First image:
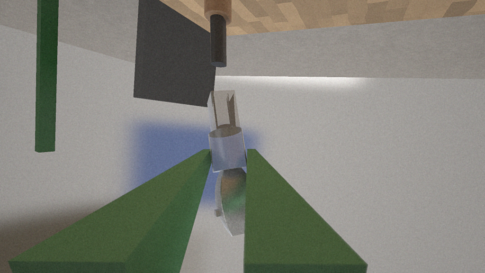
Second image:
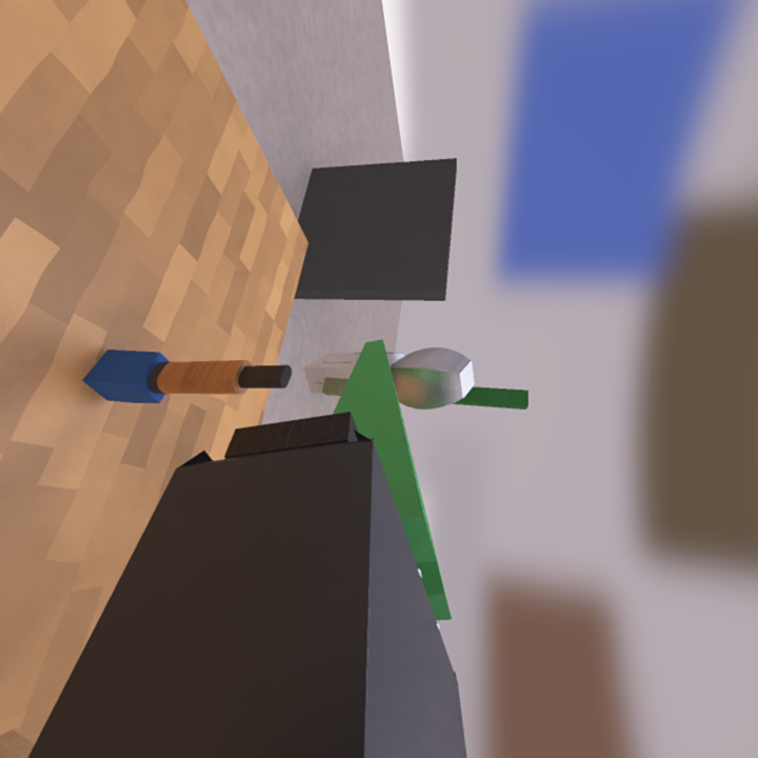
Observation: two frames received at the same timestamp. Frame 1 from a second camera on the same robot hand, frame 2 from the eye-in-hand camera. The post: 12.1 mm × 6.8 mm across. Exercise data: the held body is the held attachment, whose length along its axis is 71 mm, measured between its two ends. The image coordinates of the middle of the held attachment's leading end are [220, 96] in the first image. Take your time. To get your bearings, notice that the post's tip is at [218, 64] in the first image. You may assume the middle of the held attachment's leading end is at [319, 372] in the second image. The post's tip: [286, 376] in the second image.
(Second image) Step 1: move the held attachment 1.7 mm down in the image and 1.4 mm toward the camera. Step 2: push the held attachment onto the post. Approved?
No. Tilt the held attachment's tail end 3° up in the image and 16° away from the camera, pivoting on its leading end. Turn it 27° counterclockwise, as seen from its tail end. Then make that move, and guide it straight on.
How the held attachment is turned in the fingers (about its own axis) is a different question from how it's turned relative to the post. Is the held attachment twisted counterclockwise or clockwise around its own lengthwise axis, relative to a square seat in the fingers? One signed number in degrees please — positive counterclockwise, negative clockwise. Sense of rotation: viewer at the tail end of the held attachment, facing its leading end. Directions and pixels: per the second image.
-16
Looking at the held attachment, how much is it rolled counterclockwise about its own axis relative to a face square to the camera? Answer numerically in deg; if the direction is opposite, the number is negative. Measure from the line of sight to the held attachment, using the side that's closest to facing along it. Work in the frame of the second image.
25
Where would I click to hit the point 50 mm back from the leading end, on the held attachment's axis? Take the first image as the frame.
[232, 189]
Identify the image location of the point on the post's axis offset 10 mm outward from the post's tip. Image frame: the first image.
[219, 83]
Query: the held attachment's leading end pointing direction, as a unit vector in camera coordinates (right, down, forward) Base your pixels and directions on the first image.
[-0.15, -0.97, 0.18]
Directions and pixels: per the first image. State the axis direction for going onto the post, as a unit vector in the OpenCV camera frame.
[0.00, -1.00, -0.07]
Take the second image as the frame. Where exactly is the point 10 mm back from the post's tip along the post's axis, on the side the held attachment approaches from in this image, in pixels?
[305, 376]
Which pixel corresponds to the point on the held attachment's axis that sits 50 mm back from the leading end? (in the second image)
[416, 376]
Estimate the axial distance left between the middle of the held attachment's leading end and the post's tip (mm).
16.8 mm
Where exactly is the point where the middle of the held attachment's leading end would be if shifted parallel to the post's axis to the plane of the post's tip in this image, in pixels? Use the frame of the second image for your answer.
[287, 372]
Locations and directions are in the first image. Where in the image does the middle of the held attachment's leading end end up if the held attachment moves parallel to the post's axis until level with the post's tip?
[219, 65]
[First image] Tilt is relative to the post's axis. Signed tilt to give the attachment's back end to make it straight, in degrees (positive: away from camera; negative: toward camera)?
+15°
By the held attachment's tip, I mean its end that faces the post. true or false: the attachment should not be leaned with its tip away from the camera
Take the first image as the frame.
true
